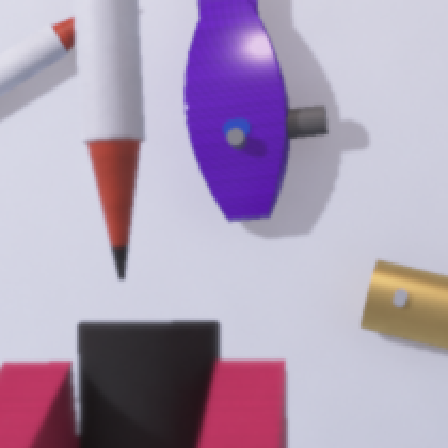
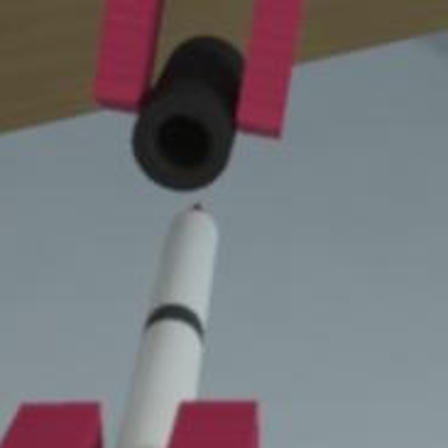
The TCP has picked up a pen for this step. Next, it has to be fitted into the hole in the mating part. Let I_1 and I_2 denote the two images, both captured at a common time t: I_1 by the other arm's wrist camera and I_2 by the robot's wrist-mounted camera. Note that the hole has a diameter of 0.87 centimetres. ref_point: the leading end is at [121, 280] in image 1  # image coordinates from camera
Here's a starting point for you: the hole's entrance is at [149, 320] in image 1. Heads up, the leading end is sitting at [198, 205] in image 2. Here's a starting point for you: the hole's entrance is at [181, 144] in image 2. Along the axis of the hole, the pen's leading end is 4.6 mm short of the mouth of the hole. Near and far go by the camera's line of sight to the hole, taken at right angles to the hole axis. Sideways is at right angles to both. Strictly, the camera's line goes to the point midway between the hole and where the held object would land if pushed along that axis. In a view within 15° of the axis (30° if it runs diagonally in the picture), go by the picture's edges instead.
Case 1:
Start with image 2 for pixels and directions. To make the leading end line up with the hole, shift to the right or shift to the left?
Left
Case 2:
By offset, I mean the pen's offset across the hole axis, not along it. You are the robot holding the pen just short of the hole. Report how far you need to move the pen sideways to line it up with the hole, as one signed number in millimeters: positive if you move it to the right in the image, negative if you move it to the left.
-6 mm
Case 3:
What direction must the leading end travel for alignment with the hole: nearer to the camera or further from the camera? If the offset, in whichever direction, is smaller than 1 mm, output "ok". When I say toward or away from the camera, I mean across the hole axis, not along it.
Nearer
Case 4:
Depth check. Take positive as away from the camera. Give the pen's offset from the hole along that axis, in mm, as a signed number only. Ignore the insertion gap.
+7
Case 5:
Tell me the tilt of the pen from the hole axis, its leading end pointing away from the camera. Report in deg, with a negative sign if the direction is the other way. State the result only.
+2
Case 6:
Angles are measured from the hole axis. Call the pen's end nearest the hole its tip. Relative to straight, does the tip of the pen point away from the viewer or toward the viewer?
away
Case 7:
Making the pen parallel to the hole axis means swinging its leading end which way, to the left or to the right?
Right
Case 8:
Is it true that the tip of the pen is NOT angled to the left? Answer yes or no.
no
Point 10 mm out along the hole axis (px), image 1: [147, 229]
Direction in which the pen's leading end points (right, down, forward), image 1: [0.04, 0.99, 0.10]
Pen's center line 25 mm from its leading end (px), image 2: [189, 252]
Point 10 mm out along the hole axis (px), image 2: [175, 160]
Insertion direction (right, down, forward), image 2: [-0.01, -0.41, 0.91]
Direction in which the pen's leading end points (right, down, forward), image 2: [-0.05, -0.39, 0.92]
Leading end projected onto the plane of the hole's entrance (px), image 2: [200, 197]
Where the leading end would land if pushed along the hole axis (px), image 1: [122, 321]
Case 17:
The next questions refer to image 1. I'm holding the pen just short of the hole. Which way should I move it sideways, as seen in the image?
Right.
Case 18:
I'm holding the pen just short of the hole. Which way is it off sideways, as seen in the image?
Left.
